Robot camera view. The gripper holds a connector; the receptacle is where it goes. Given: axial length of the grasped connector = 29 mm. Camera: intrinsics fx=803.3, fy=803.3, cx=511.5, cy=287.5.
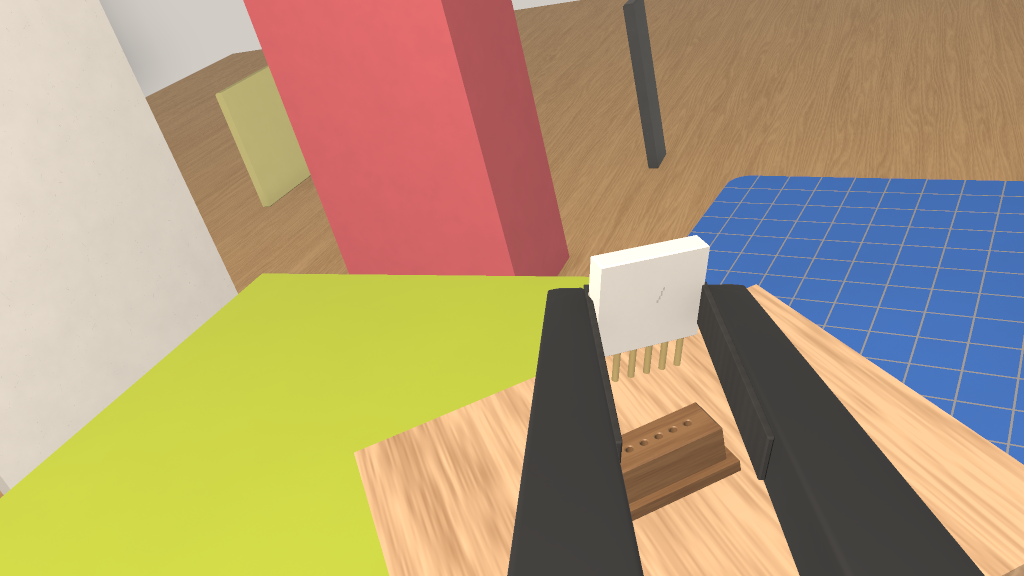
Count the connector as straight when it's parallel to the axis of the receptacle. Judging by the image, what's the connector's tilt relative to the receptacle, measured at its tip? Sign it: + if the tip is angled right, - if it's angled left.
-13°

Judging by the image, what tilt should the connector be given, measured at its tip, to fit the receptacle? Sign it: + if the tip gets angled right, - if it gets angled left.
13°

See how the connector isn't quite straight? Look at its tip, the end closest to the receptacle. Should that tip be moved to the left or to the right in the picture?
Right

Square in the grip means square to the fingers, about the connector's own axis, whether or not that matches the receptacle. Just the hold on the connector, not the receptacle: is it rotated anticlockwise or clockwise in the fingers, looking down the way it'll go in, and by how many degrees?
Anticlockwise, 19°

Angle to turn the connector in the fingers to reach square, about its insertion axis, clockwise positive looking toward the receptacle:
+19°

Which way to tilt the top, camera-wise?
Away from the camera.
